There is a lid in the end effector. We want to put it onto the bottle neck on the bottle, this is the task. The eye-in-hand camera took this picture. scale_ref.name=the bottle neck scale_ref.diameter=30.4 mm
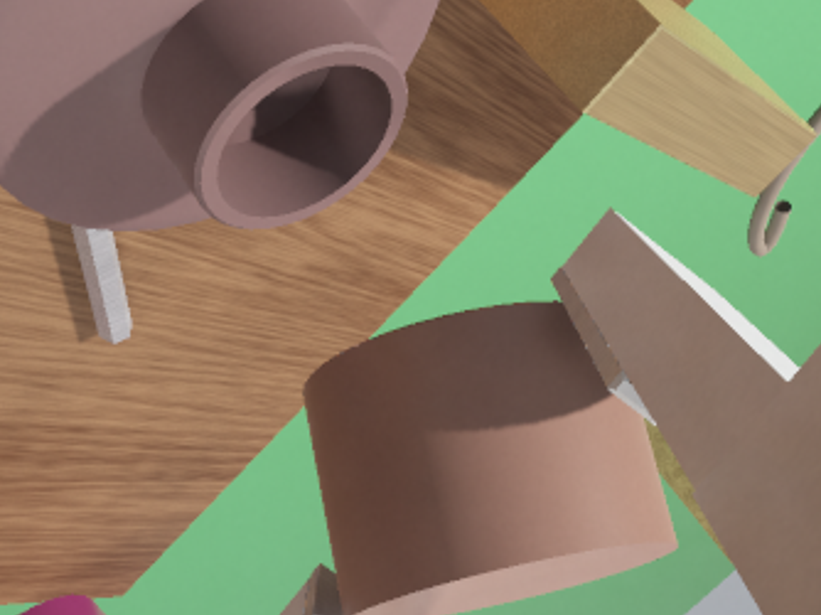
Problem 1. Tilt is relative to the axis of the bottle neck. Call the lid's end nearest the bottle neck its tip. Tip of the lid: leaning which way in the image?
Right
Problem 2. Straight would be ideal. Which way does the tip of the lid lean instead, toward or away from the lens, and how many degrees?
Toward the lens, 7°
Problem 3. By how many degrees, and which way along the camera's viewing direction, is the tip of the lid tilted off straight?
7° toward the camera
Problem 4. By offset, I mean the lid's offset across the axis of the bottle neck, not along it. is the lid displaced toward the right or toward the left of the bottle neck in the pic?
toward the left
